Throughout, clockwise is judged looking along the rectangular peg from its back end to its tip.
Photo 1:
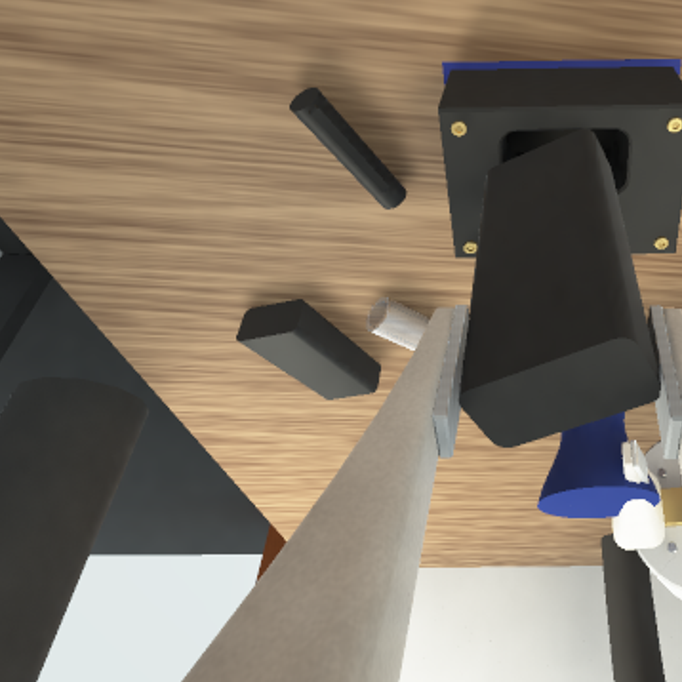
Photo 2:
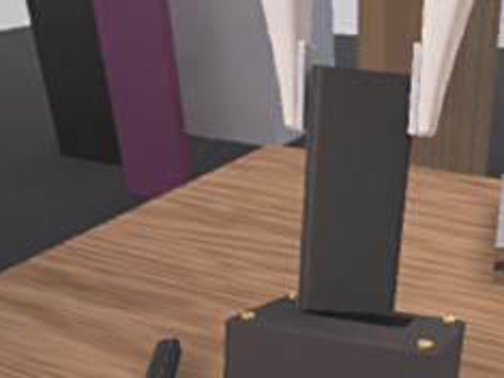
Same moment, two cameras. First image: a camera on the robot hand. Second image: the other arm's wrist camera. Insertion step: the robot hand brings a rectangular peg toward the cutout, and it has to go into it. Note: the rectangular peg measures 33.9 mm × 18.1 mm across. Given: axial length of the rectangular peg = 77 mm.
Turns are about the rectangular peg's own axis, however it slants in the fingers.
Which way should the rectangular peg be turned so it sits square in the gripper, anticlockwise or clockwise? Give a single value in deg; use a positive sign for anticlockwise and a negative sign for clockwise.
-25
